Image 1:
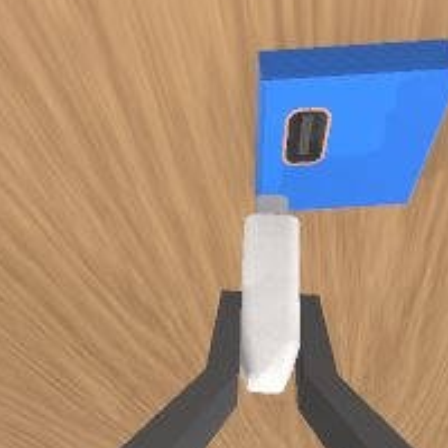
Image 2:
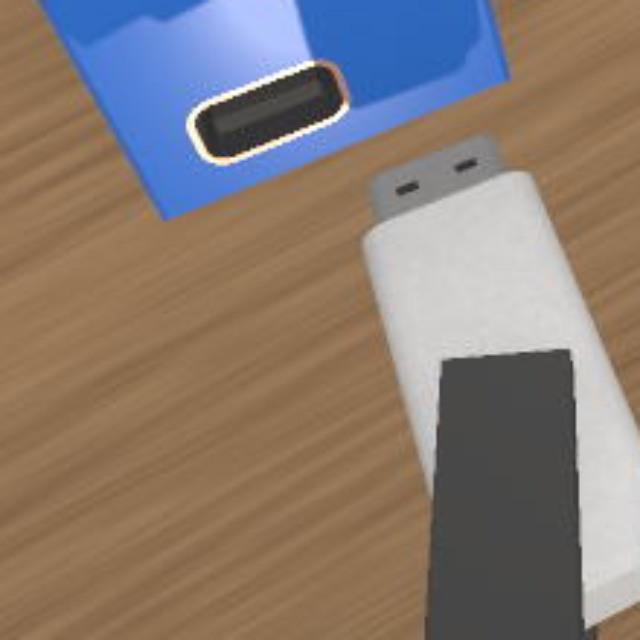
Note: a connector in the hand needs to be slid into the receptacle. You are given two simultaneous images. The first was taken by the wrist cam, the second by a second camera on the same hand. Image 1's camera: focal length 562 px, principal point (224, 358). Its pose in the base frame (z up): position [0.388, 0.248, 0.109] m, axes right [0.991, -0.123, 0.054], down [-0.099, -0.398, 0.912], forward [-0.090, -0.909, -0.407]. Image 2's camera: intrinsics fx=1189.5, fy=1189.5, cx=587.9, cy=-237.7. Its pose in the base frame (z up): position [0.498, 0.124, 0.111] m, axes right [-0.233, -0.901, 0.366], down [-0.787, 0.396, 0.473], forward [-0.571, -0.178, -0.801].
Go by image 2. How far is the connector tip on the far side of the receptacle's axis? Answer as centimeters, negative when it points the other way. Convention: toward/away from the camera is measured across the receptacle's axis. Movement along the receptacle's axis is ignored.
0.75
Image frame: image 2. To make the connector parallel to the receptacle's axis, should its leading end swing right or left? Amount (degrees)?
0°
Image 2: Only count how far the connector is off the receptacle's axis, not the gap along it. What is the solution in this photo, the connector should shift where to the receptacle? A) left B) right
A
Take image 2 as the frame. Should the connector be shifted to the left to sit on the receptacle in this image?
Yes
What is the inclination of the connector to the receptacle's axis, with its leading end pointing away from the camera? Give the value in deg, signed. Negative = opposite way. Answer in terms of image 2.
-6
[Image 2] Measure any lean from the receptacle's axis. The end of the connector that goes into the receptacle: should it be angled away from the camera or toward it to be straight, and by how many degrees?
Away from the camera, 6°
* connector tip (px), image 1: (270, 214)
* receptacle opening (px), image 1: (305, 138)
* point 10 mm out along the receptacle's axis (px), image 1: (310, 171)
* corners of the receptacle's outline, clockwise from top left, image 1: (289, 112), (329, 109), (320, 161), (284, 163)
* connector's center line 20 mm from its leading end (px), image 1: (268, 283)
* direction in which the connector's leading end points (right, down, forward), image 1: [0.05, -0.91, 0.41]
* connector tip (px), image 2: (434, 173)
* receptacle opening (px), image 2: (270, 112)
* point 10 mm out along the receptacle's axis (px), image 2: (285, 179)
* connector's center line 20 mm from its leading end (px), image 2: (490, 336)
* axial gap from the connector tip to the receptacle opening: 0.97 cm
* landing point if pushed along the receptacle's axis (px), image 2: (412, 111)
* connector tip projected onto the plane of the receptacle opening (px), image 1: (266, 183)
